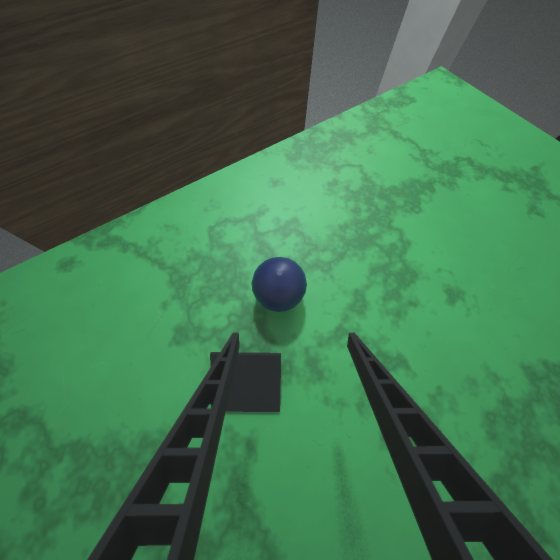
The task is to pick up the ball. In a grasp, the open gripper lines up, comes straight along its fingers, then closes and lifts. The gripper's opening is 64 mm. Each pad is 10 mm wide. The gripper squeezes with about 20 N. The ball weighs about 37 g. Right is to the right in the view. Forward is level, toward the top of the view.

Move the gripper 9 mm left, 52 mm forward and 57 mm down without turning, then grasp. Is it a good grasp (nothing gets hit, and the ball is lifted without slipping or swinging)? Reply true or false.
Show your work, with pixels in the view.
Open fingertips: [241, 289] and [313, 289]
Their height above the table: 25 mm
Way in: clear.
The fingers overlap it by 21 mm from their tips.
Width at the pads: 48 mm
Once gripped, the pads press on it about 15° from head-on.
Weight: about 37 g
Center of mass: [279, 284]
The pads can hold that.
Answer: true

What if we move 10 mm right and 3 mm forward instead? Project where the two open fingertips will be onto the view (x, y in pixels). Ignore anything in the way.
[256, 334] and [364, 334]

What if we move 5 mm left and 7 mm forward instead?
[232, 328] and [339, 328]

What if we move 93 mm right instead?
[396, 339] and [503, 339]

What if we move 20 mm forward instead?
[241, 306] and [344, 306]
